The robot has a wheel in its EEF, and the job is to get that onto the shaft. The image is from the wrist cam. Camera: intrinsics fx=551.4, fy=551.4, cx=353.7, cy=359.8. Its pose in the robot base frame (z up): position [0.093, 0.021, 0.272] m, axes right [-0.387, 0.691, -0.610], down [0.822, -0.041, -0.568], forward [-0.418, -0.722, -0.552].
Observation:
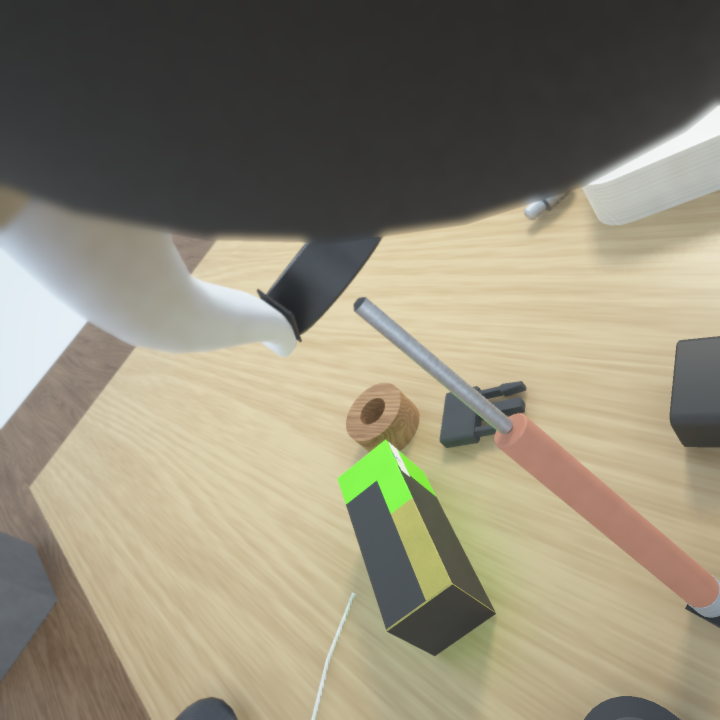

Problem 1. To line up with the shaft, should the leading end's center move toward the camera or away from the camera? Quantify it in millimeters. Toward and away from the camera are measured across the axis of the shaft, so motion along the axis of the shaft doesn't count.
toward, 5.1 mm

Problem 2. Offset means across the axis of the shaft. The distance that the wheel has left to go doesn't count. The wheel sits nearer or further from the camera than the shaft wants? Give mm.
Further, 5.1 mm.

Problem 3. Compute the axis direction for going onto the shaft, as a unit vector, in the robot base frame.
[0.10, 0.31, -0.94]

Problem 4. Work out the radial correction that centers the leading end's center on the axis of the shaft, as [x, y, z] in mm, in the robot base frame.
[4.2, 3.1, 1.5]

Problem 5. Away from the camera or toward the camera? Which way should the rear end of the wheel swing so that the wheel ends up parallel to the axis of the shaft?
toward

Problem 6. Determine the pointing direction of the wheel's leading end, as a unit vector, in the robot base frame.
[0.11, 0.35, -0.93]

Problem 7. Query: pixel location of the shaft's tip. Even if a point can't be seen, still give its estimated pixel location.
(356, 301)

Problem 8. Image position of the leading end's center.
(341, 280)

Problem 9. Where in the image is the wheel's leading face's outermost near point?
(348, 286)

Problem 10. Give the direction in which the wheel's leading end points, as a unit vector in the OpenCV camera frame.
[0.77, 0.60, 0.22]

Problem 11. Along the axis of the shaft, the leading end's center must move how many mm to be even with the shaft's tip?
6.2 mm

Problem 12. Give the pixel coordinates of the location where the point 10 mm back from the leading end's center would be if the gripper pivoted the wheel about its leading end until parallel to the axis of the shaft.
(314, 258)

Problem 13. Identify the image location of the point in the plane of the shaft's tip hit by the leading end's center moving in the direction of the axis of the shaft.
(357, 294)

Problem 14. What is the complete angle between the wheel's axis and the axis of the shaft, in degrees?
2°
